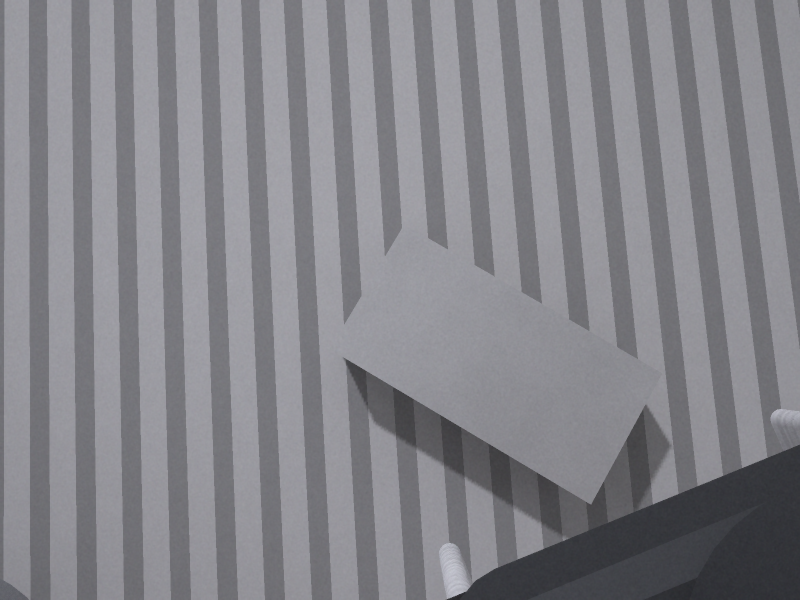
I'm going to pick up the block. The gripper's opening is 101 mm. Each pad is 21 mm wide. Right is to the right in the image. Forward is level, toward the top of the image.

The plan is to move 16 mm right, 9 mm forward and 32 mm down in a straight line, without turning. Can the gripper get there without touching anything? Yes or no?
Yes
